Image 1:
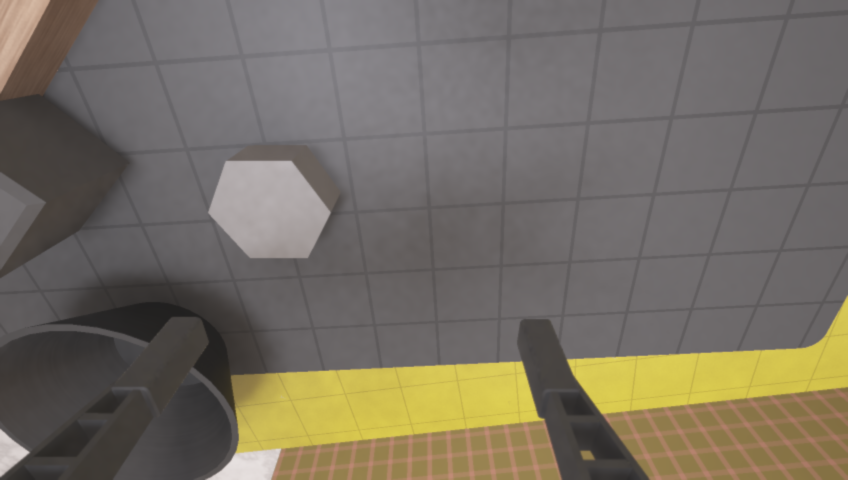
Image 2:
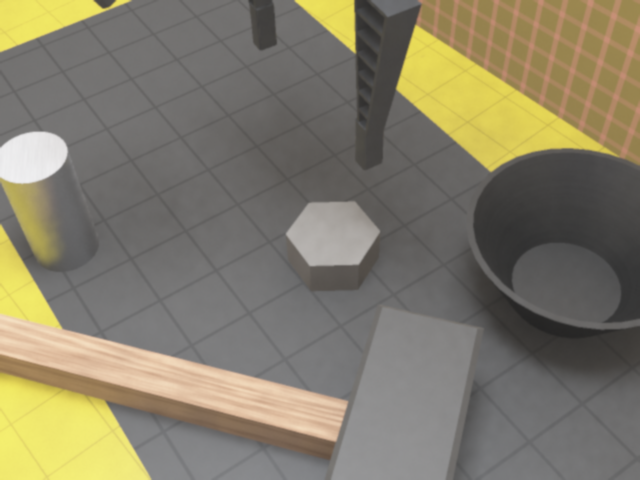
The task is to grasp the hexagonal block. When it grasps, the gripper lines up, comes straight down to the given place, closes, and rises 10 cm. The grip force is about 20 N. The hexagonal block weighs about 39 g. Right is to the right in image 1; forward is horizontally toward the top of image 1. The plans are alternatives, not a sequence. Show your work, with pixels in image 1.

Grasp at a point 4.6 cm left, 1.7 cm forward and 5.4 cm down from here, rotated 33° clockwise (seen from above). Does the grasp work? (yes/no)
Open fingertips: (145, 149) and (371, 270)
Their height above the table: 2.6 cm
Way in: clear.
Between the pads: nothing. They close 0.3 cm short of it.
Answer: no

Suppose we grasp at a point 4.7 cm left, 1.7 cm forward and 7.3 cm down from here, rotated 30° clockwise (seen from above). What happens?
Open fingertips: (170, 142) and (377, 245)
Their height above the table: 0.7 cm
Way in: clear.
The fingers overlap it by 1.7 cm from their tips.
Width at the pads: 4.5 cm
Once gripped, the pads press on it head-on.
Weight: about 39 g
Center of mass: (278, 201), 0.0 cm horizontally from the middle of where it's gripped
The pads can hold that.
Answer: It's held firmly, and lifts cleanly.
